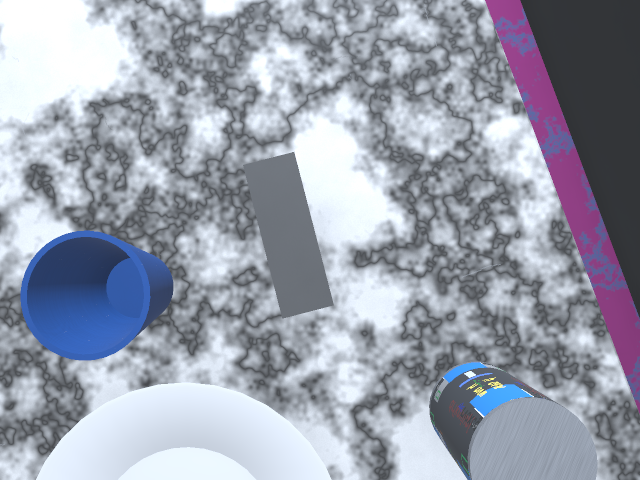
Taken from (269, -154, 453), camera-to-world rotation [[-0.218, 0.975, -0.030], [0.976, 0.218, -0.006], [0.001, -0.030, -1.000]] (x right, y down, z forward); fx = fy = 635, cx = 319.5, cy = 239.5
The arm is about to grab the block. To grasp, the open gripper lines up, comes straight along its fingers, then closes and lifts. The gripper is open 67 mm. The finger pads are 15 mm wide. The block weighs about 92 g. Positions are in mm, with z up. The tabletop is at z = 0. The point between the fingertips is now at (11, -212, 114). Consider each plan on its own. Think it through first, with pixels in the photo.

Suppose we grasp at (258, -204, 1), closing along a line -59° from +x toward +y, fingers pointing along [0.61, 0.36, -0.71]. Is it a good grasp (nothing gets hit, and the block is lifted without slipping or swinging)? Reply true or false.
Open fingertips: (210, 243) and (300, 214)
Their height above the table: 1 mm
Way in: a finger hits the block at (283, 161).
Answer: false

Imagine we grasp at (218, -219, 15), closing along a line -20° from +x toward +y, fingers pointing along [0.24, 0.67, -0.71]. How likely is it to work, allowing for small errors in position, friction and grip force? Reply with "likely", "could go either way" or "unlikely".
Open fingertips: (218, 208) and (270, 126)
Their height above the table: 15 mm
Way in: clear.
The fingers overlap it by 6 mm from their tips.
They meet a corner or a slope.
That's too steep for friction to hold.
Answer: unlikely
